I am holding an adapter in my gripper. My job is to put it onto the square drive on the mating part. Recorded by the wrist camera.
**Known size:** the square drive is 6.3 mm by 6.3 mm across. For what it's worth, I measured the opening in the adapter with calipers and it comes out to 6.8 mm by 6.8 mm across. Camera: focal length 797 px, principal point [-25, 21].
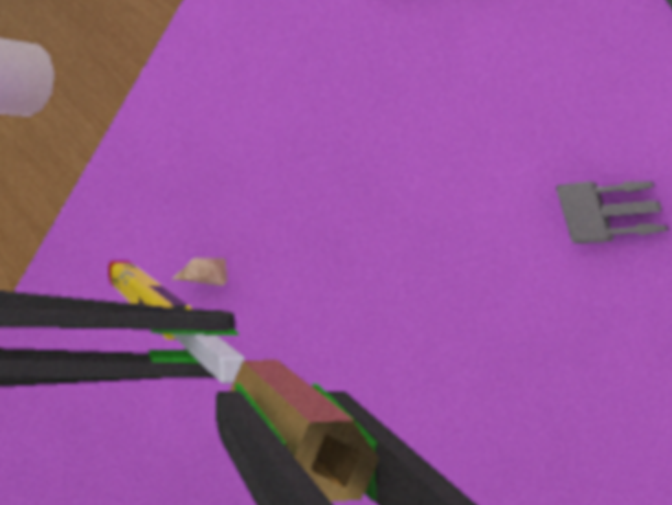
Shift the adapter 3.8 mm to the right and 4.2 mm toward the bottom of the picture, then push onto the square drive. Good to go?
Not yet. Swing the adapter's back end 2° toward the top of the picture, pivoting on its leading end. Twist it 27° anticlockwise, as seen from its back end. Then make that move, and guide it straight on.
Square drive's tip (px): [233, 370]
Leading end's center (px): [262, 390]
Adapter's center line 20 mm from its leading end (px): [299, 426]
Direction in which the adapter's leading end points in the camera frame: [0.00, 0.12, 0.99]
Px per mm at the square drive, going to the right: 3.9
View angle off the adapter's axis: 25°
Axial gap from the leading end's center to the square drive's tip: 31.8 mm
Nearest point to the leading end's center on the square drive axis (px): [280, 411]
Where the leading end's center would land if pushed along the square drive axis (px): [217, 353]
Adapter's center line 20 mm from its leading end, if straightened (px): [299, 422]
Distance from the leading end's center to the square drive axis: 5.7 mm
